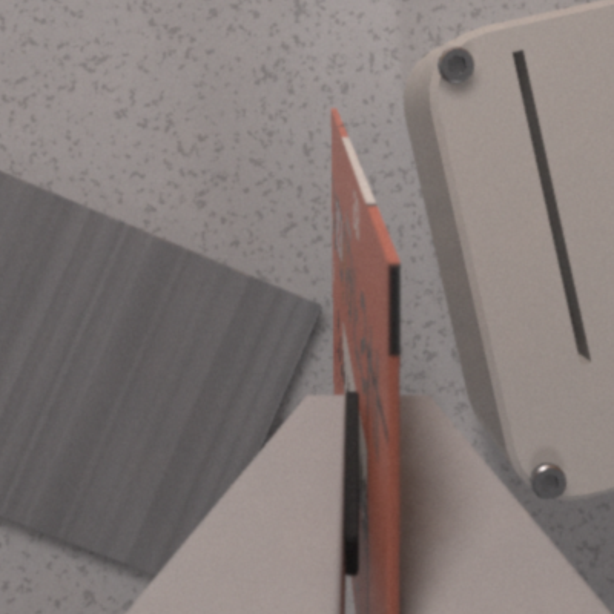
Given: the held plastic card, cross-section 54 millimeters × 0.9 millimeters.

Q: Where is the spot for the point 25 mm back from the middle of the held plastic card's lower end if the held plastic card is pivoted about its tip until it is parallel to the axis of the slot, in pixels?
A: (346, 298)
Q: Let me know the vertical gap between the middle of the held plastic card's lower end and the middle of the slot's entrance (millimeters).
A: 5.6
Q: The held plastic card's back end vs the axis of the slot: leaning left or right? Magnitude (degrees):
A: 0°
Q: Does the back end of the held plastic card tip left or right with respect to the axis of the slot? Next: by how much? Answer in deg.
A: 0°
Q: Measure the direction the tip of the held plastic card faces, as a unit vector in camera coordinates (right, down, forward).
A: [-0.09, -0.19, 0.98]
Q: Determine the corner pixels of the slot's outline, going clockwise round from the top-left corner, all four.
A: (512, 54), (523, 51), (591, 360), (580, 363)
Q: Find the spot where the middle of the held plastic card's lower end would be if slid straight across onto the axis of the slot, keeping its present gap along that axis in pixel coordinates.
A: (561, 211)
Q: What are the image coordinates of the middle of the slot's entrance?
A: (552, 208)
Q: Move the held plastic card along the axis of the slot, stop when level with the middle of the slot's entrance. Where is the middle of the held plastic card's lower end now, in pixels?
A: (333, 269)
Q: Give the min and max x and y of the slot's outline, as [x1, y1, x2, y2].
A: [512, 51, 591, 363]
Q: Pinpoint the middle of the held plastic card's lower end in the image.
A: (335, 273)
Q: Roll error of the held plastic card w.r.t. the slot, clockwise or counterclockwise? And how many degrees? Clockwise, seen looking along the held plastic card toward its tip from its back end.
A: 12° clockwise
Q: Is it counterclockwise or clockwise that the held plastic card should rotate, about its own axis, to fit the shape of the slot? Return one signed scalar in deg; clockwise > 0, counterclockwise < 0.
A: -12
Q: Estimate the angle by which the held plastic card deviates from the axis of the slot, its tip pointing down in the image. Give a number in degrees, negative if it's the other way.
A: -9
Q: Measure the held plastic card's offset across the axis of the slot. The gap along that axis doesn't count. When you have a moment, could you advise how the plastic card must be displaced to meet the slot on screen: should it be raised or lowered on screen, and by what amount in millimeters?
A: Raised, 9.9 mm
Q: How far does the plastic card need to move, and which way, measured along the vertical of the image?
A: 9.9 mm toward the top
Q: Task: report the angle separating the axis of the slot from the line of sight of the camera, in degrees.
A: 16
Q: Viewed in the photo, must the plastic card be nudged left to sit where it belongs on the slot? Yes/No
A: No
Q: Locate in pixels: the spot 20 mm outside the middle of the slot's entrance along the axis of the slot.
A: (588, 218)
